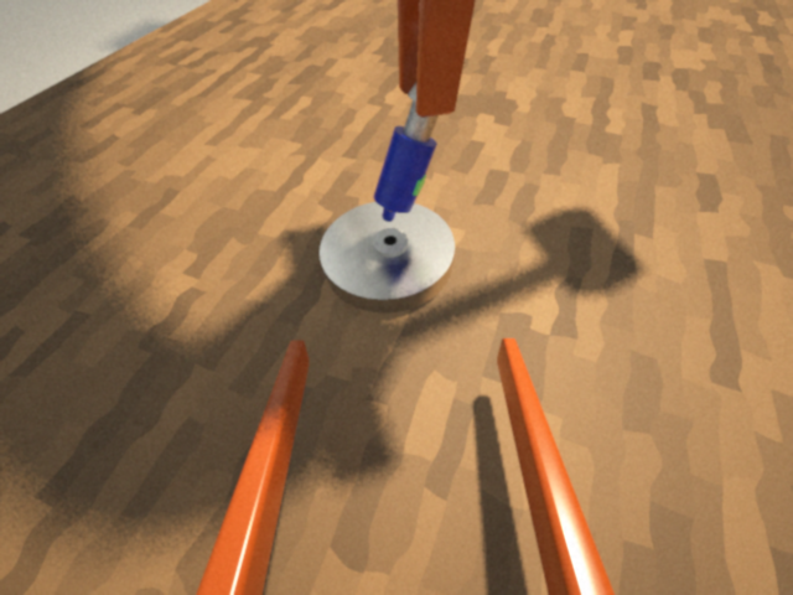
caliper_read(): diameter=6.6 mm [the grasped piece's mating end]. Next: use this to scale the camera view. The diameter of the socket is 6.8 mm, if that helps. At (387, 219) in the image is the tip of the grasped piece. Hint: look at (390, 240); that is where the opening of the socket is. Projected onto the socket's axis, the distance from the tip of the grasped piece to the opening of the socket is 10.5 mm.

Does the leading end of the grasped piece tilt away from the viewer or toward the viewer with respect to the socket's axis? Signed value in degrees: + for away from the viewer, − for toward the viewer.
-13

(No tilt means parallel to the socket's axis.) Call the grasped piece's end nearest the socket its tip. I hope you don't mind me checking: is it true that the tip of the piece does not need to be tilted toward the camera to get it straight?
Yes

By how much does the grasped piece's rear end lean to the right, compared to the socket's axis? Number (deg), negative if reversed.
22

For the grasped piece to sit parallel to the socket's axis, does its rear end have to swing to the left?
Yes

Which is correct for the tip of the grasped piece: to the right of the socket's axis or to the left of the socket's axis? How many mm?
Left, 0.5 mm

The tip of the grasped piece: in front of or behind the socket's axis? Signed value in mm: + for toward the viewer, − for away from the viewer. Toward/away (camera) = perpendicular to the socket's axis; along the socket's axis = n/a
-3.9

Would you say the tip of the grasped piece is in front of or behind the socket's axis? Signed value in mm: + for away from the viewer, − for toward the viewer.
3.9
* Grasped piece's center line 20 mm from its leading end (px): (400, 180)
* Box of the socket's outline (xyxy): [383, 235, 397, 245]
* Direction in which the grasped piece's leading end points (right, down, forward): [-0.33, 0.74, 0.59]
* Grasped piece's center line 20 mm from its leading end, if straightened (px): (383, 184)
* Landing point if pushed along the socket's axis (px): (388, 234)
